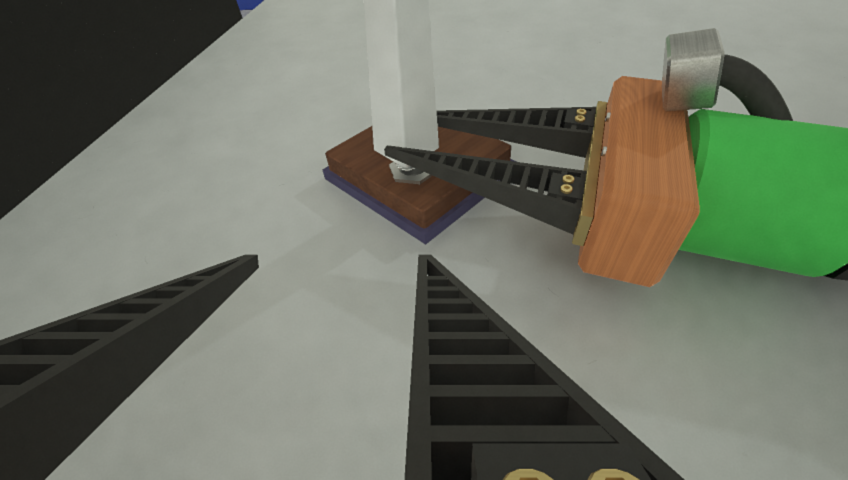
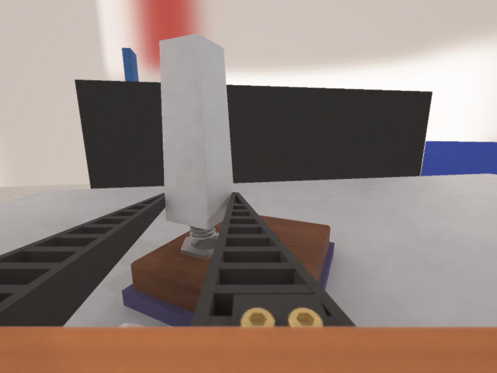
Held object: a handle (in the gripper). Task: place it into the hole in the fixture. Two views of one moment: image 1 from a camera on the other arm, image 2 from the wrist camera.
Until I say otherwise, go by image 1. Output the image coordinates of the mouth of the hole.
(413, 166)

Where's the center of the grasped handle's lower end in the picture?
(407, 163)

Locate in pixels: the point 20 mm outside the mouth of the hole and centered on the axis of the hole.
(410, 141)

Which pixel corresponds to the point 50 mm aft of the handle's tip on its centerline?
(402, 93)

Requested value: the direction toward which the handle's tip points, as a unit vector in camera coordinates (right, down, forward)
[0.03, 0.69, 0.73]

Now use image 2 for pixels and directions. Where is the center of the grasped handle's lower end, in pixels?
(203, 234)

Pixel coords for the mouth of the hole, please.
(207, 242)

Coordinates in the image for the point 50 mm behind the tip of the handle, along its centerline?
(198, 153)

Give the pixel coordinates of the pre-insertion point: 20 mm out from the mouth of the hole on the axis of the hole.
(206, 211)

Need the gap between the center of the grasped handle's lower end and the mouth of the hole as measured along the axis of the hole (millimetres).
4.1 mm

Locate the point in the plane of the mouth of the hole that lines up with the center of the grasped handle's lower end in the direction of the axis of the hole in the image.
(203, 240)

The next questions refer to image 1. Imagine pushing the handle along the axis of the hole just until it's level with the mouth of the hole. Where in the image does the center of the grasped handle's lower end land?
(408, 168)

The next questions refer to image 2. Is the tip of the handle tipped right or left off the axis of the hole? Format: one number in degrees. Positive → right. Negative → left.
0

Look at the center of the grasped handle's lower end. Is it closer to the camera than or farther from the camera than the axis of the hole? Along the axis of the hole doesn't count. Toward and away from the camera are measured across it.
Farther

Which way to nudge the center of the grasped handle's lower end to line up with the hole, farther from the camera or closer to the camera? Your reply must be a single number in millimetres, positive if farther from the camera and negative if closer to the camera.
-3.0

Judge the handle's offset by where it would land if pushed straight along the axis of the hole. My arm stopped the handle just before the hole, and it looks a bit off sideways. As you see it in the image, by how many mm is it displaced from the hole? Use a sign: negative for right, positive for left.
+2.6 mm

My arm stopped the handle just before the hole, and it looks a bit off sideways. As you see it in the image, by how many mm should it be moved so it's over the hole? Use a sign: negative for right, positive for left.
-2.6 mm

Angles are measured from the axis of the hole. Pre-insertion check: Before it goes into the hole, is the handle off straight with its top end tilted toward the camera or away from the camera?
Its top end is tilted 3° toward the camera.

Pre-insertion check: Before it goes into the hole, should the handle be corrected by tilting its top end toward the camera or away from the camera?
Its top end should be tilted 3° away from the camera.

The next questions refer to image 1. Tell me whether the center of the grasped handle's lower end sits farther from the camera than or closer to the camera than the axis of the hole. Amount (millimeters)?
Closer, 1.8 mm

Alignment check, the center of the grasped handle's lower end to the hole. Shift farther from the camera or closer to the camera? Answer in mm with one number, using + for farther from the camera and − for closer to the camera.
+1.8

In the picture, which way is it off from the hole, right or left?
left

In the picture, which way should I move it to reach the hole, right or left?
right
